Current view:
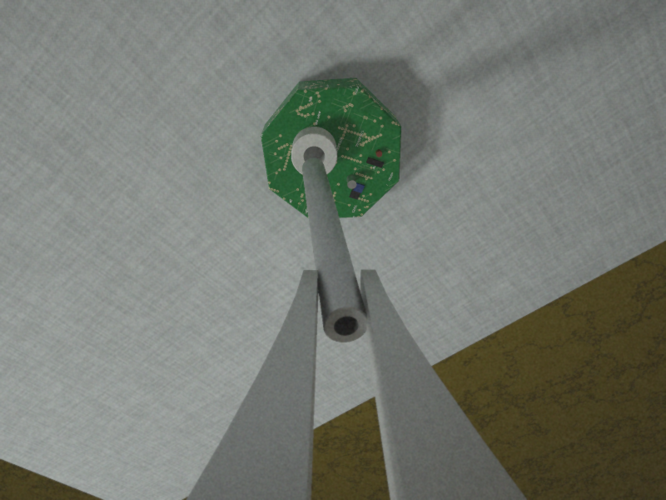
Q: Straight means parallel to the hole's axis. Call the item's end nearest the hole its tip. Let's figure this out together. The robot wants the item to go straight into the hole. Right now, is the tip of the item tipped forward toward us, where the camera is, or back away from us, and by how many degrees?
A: Back away from us, 4 degrees.

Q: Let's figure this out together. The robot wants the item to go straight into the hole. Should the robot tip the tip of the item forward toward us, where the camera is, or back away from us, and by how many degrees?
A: Forward toward us, 4 degrees.

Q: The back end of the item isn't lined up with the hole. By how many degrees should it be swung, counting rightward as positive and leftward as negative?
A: -4°

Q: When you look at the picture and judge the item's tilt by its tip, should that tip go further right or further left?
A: The tip should go further right.

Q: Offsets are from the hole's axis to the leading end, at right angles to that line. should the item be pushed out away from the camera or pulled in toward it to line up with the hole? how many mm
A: pushed out away from the camera, 2 mm
